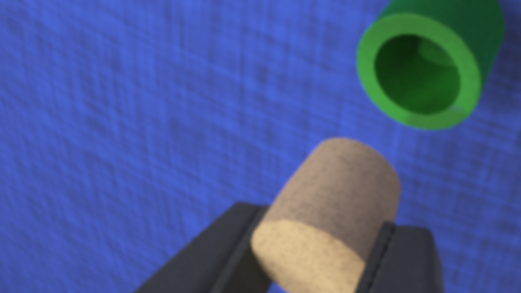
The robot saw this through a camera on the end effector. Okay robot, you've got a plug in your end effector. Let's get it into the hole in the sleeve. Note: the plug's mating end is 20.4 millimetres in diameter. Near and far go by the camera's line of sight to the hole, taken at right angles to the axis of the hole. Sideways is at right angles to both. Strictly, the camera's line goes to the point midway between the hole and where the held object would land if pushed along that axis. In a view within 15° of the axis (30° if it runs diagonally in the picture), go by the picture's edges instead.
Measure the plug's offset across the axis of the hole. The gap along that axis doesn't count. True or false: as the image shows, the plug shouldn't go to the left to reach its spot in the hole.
True
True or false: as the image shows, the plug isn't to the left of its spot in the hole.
False
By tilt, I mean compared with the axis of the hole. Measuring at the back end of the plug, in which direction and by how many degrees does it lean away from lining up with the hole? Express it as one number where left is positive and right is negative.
-2°
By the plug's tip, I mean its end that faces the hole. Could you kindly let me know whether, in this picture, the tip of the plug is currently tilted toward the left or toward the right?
The tip is tilted toward the left.
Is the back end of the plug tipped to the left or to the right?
right
